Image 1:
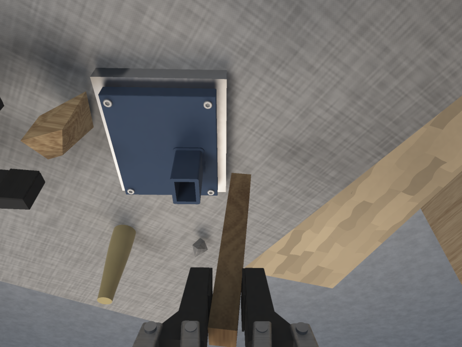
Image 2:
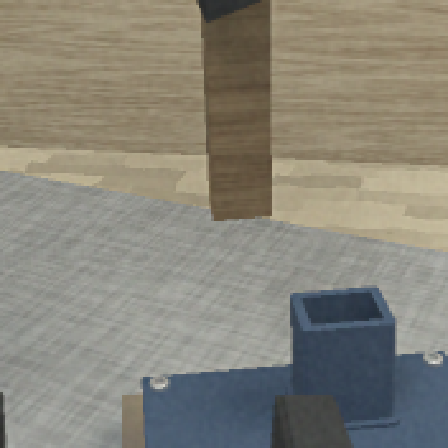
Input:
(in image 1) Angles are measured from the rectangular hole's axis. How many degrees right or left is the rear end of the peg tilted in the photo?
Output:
6° left.
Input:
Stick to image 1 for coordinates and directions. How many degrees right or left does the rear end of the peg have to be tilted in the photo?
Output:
6° right.
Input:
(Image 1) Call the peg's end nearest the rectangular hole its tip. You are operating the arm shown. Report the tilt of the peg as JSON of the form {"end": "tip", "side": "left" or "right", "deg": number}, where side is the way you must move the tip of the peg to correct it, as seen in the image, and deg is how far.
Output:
{"end": "tip", "side": "left", "deg": 6}
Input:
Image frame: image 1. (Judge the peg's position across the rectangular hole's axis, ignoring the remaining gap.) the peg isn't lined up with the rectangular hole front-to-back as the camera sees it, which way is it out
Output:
forward, toward the camera
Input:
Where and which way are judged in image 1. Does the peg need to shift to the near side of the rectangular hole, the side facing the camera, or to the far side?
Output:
far
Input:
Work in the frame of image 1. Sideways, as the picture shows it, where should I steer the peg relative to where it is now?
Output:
Further left
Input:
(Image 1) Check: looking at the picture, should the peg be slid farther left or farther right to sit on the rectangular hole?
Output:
Farther left
